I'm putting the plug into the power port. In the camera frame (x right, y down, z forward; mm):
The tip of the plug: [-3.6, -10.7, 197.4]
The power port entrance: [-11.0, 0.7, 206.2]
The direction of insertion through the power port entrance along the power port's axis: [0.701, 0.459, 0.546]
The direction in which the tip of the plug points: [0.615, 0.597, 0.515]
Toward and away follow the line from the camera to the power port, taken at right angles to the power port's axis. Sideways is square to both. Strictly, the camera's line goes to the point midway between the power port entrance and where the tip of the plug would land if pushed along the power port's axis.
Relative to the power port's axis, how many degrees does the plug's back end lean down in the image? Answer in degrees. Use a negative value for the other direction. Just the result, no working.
-9
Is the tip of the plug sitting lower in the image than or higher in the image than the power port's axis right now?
Higher
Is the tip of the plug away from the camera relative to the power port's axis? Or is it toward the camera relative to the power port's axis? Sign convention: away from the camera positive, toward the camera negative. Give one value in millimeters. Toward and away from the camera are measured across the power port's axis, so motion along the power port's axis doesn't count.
-7
